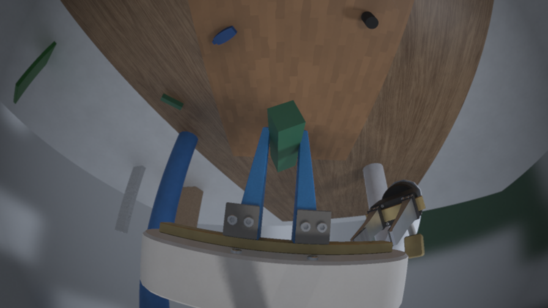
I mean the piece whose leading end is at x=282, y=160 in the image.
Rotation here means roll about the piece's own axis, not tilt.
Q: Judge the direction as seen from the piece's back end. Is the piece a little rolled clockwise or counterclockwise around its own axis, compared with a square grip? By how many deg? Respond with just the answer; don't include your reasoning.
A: counterclockwise, 27.5°
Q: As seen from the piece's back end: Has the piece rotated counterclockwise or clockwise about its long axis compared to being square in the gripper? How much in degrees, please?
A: counterclockwise, 27.5°
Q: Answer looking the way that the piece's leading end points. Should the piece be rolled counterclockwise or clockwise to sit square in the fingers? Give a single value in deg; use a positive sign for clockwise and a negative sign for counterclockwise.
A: 27.5
